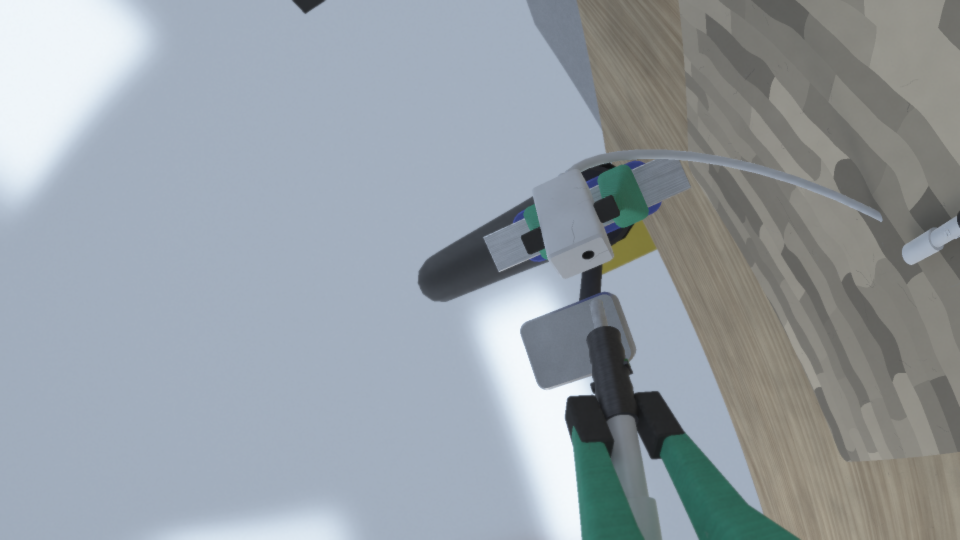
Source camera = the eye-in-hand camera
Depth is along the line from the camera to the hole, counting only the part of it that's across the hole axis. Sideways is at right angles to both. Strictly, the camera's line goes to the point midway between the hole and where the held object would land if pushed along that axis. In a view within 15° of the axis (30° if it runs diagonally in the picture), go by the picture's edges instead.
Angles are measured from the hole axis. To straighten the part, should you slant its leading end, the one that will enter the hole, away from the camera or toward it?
toward
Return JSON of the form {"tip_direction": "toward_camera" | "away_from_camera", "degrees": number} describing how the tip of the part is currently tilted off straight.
{"tip_direction": "away_from_camera", "degrees": 12}
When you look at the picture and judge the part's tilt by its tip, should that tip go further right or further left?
The tip should go further left.
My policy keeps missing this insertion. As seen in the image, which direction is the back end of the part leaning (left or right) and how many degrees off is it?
Left, 2 degrees
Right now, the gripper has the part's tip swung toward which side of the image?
Right
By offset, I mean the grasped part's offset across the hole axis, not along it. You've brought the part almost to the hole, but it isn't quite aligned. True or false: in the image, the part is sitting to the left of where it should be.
True
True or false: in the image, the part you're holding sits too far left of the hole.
True
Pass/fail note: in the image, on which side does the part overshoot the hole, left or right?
Left
